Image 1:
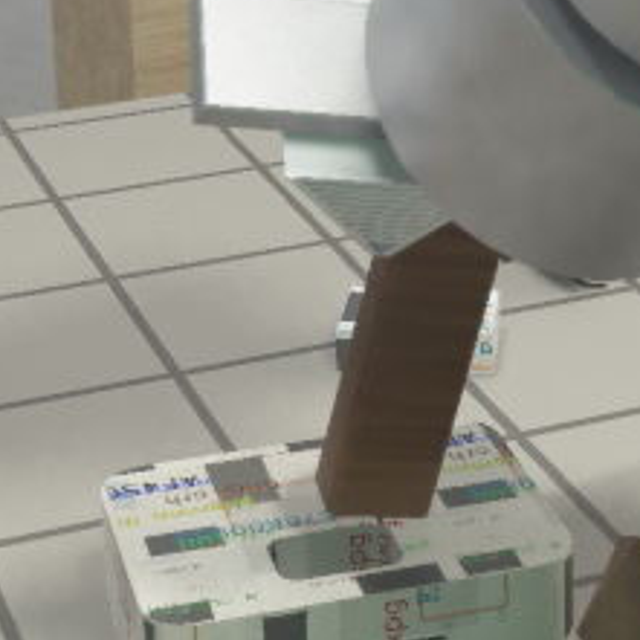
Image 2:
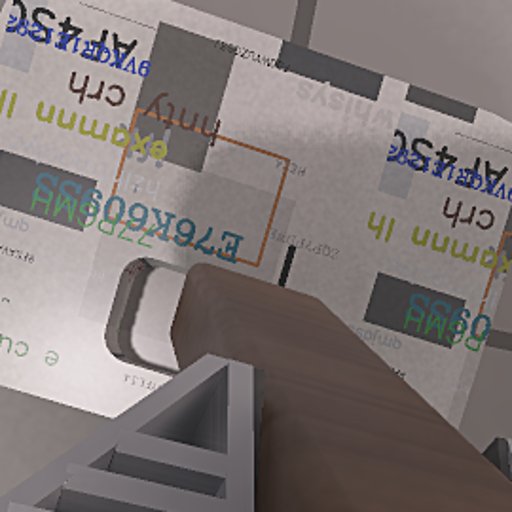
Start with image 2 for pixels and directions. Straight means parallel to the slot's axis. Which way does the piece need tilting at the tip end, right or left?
Right
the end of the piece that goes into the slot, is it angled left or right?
left
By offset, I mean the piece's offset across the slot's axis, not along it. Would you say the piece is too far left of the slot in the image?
No
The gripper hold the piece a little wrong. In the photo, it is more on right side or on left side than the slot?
Right side
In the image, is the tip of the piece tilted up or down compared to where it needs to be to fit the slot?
up
